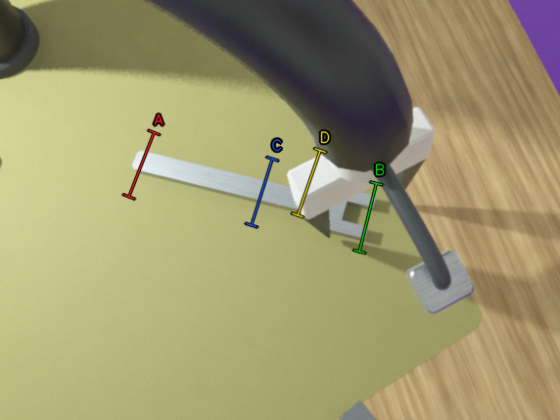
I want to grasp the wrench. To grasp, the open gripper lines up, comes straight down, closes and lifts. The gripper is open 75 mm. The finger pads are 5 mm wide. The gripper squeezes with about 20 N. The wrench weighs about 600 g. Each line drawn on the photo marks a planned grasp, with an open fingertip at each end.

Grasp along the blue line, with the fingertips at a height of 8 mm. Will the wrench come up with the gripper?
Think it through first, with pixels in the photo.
Open fingertips: [251, 225] and [272, 158]
Way in: clear.
The fingers overlap it by 5 mm from their tips.
Width at the pads: 20 mm
Once gripped, the pads press on it head-on.
Weight: about 600 g
Center of mass: [262, 192], 1 mm horizontally from the middle of where it's gripped
The pads can hold that.
Answer: Yes
